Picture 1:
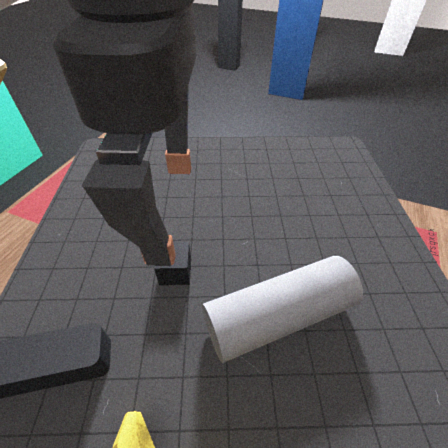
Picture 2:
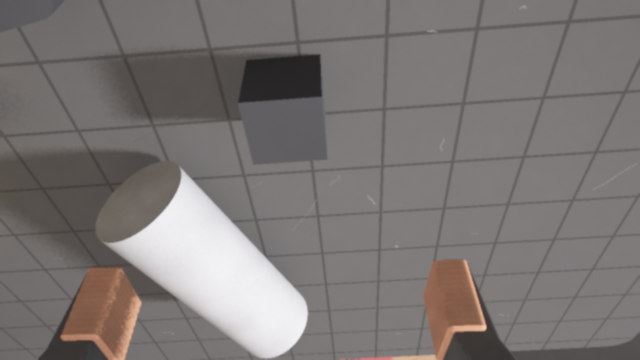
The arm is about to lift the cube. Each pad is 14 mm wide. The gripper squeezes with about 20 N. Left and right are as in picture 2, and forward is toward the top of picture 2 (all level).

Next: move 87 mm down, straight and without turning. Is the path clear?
No

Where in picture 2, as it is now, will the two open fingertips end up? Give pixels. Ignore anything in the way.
(194, 93) and (385, 89)

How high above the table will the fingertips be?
-8 mm

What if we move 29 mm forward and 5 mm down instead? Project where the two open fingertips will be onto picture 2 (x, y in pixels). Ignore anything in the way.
(100, 193) and (445, 186)

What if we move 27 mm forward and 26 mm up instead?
(43, 335) and (482, 325)

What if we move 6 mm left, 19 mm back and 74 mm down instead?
(183, 151) and (369, 147)

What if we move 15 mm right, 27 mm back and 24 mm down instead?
(221, 265) and (443, 261)
